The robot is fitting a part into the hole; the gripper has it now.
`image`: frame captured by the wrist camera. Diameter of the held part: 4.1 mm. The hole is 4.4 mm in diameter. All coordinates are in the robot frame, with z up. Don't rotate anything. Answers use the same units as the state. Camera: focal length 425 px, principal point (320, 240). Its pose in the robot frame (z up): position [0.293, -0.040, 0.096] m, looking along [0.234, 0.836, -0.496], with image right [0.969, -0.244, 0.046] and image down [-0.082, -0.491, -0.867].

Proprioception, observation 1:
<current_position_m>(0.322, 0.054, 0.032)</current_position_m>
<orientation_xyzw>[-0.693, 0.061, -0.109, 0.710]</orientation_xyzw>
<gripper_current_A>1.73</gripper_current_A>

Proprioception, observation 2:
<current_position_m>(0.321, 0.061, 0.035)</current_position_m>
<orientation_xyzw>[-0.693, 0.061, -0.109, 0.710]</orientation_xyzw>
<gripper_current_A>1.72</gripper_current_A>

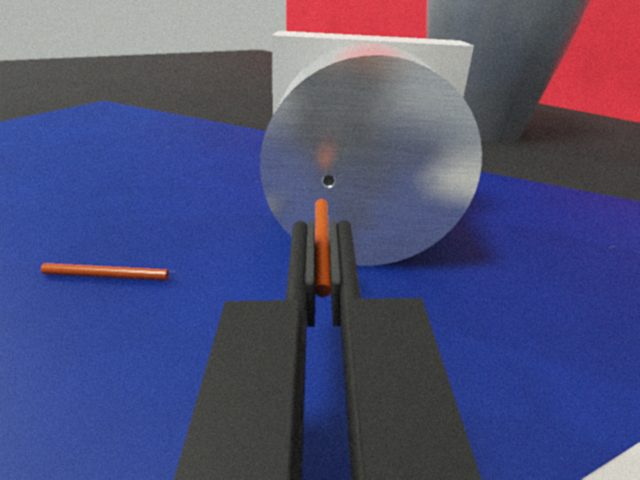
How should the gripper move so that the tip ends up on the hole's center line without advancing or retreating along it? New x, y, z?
(0.323, 0.060, 0.037)
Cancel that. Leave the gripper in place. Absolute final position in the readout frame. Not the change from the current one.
(0.321, 0.061, 0.035)
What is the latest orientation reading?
[-0.693, 0.061, -0.109, 0.710]
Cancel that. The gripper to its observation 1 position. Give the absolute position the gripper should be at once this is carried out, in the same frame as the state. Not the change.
(0.322, 0.054, 0.032)
